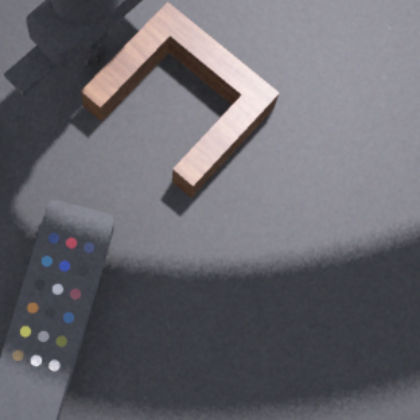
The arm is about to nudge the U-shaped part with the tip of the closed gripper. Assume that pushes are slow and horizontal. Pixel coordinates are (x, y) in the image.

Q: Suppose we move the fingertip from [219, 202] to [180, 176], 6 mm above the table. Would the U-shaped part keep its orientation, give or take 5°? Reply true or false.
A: false
